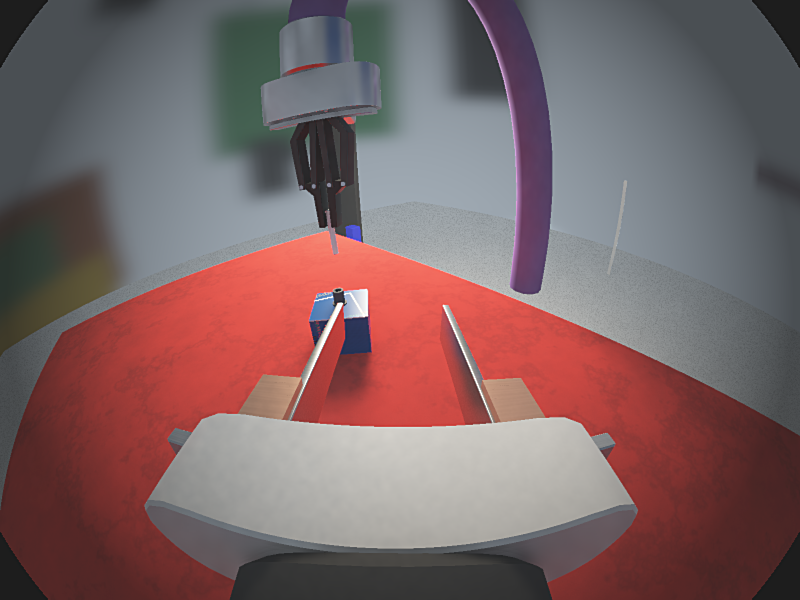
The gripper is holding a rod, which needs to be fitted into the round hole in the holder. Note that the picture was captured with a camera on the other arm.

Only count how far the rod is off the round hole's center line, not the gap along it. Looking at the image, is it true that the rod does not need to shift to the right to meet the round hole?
Yes
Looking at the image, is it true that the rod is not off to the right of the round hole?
No
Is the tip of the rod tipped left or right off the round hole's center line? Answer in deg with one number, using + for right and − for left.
3
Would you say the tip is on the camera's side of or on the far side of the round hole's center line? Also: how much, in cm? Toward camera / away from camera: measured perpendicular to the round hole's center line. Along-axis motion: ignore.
Can't tell exactly from this view: somewhere between 0.3 cm to the far side and 1.5 cm to the far side. A closer look or another angle would help.
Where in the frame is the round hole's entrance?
(337, 290)
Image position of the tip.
(335, 254)
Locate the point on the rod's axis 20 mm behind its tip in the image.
(332, 236)
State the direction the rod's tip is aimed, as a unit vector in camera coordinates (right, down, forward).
[0.11, 0.91, 0.40]
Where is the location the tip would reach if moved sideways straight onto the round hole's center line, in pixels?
(333, 256)
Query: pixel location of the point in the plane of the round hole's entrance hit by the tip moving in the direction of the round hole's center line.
(340, 287)
